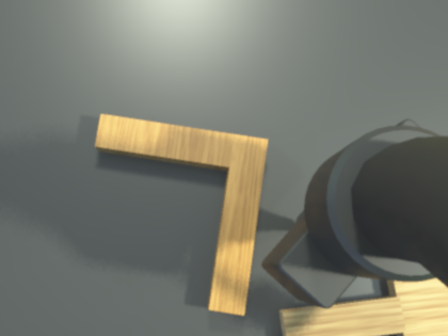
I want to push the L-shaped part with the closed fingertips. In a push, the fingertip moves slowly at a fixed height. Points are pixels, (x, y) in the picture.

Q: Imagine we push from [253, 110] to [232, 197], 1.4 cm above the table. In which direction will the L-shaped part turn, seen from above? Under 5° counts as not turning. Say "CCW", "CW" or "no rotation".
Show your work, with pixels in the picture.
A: In the picture, it goes mostly down.
The center of mass is at [205, 187].
The push's line passes right of the center of mass.
Pushing down, right of the center of mass, turns it clockwise.
Answer: CW
